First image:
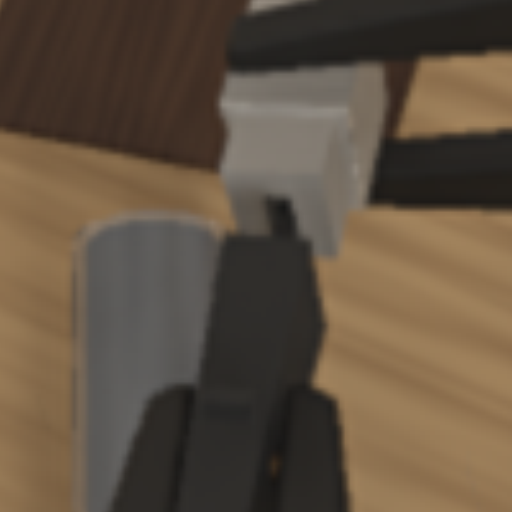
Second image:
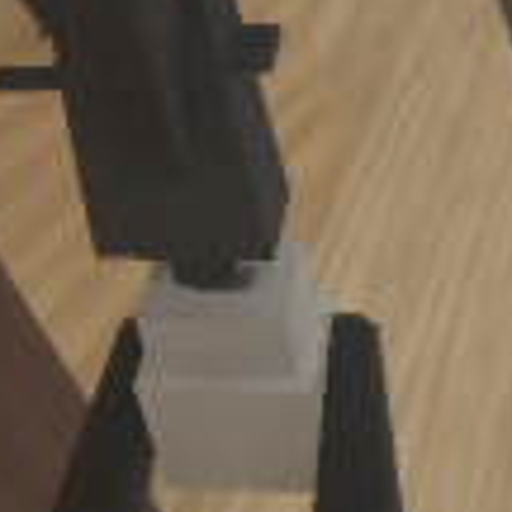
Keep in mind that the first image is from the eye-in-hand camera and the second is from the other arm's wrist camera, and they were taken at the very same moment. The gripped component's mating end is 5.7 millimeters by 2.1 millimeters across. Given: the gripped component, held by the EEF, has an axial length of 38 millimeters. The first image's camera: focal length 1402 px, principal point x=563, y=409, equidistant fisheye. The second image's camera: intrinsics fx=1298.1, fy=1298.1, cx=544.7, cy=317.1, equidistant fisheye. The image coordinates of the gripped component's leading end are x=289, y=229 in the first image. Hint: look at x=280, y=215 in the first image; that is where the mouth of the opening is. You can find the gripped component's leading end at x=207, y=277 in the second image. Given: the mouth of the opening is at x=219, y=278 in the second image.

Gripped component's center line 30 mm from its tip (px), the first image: x=232, y=493
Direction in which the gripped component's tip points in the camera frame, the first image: [0.08, -0.88, 0.48]
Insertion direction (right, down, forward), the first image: [0.08, -0.86, 0.50]
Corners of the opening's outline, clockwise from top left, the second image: x=188, y=267, x=256, y=267, x=251, y=290, x=182, y=290
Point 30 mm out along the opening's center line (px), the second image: x=163, y=2
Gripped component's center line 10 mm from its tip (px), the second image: x=186, y=195
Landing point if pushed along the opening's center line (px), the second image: x=209, y=286
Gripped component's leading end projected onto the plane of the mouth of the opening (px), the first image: x=291, y=220

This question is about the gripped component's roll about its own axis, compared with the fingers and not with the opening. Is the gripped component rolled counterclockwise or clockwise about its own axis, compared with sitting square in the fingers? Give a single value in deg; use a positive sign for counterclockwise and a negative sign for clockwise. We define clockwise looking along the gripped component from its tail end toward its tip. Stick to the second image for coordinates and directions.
-2

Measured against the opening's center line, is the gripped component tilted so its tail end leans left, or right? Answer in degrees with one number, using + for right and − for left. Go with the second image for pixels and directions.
-1
